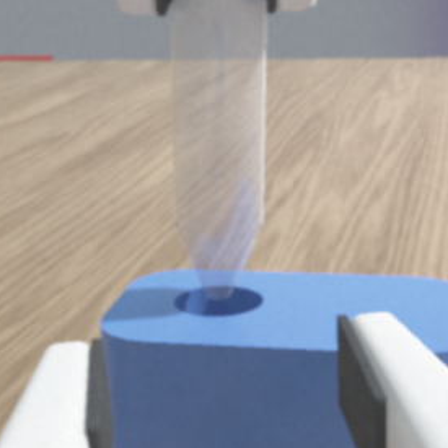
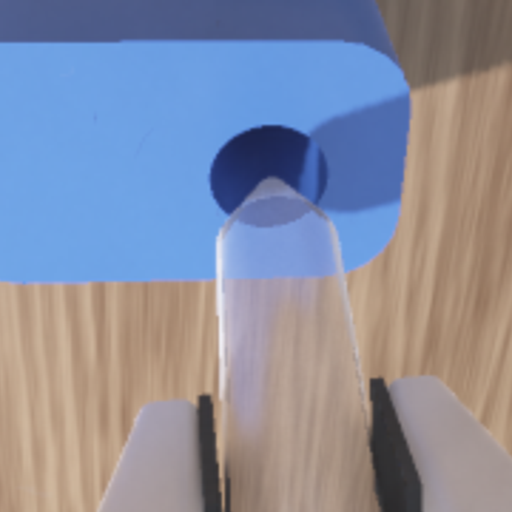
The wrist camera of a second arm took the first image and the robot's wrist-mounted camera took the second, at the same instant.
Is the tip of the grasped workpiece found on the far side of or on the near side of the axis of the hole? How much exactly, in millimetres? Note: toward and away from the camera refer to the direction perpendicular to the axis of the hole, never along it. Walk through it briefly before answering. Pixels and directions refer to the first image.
The first image: tip at [218, 296], hole at [218, 300]
The second image: tip at [271, 190], hole at [269, 177]
Let g be the gap along the axis, d the offset away from the first image's camera, and s the offset to the right in the first image
s ≈ 0.0 mm
In the first image it looks 1.0 mm out along the axis: 0.94 g + 0.34 d = 1.0
In the second image it looks 2.0 mm out along the axis: 0.53 g + 0.85 d + 0.03 s = 2.0
Solving: g = 0.3 mm, d = 2.2 mm
Answer: Far side, 2.2 mm
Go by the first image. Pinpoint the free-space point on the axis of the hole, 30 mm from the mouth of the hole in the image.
[213, 160]
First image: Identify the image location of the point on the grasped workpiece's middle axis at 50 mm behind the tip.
[218, 57]
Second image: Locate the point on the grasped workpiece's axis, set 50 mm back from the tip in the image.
[293, 396]
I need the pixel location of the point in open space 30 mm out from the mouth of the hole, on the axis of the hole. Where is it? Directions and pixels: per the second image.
[288, 289]
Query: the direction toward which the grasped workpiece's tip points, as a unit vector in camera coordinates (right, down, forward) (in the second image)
[-0.06, -0.59, 0.81]
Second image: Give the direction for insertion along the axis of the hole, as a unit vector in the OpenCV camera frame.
[-0.10, -0.59, 0.80]
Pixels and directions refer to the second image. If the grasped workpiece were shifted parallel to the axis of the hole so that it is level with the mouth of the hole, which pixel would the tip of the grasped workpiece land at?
[271, 189]
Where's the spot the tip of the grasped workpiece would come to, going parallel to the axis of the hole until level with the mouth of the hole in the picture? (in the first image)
[218, 297]
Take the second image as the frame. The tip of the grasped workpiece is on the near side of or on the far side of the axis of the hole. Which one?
Far side
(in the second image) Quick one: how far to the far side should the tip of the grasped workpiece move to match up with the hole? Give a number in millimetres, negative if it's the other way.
-2.3
